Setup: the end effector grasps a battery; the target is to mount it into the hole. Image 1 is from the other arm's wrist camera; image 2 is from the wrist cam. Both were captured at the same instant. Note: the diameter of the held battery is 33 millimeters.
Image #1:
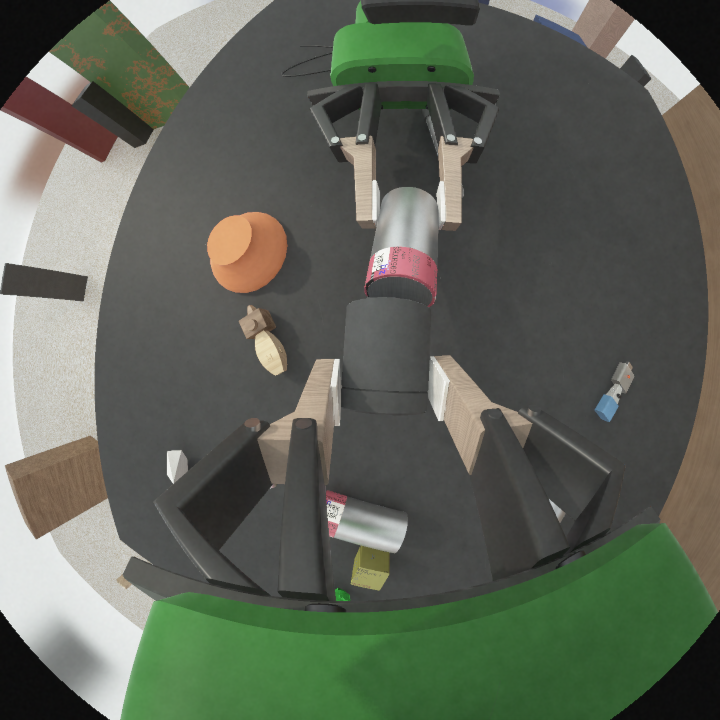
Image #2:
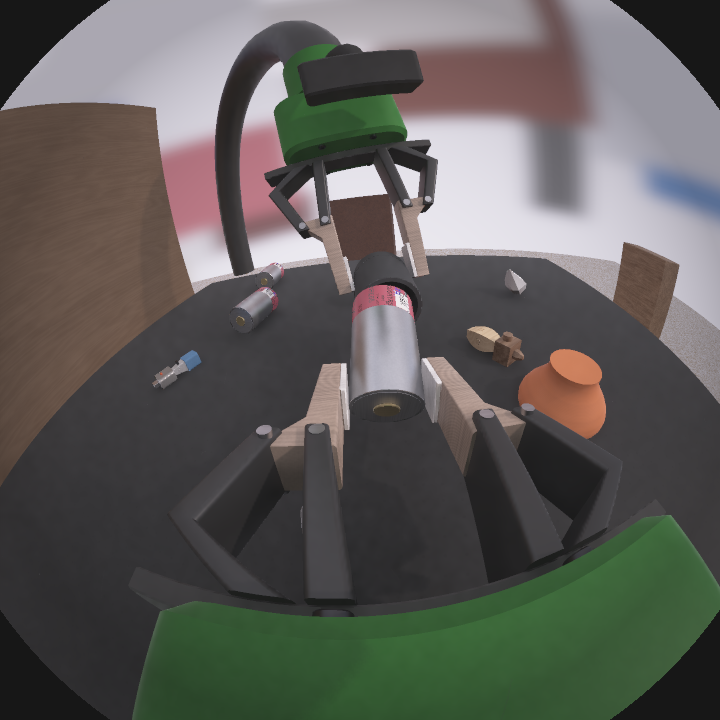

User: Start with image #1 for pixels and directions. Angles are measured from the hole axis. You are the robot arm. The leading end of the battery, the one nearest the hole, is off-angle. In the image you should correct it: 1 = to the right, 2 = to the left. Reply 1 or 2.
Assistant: 1
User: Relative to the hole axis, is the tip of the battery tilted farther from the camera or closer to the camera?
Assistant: Closer
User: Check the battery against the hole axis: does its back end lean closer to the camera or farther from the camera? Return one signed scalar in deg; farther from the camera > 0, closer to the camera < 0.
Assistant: 14
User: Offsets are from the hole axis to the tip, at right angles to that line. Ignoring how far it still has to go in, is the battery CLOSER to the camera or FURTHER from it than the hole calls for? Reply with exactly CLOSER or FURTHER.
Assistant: CLOSER
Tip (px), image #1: (399, 295)
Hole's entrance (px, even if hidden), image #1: (388, 309)
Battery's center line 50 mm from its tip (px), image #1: (408, 220)
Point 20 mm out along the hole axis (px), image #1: (390, 269)
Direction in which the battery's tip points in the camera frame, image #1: [-0.17, 0.94, -0.29]
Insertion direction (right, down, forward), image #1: [-0.06, 1.00, -0.06]
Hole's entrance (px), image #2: (389, 307)
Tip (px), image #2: (382, 307)
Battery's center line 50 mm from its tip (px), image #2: (386, 386)
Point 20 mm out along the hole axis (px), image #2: (395, 326)
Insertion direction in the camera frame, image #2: [-0.05, -0.66, 0.75]
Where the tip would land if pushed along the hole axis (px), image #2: (381, 302)
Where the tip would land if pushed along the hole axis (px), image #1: (399, 307)
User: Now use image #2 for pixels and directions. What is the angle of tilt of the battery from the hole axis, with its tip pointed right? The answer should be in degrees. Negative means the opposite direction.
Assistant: 7
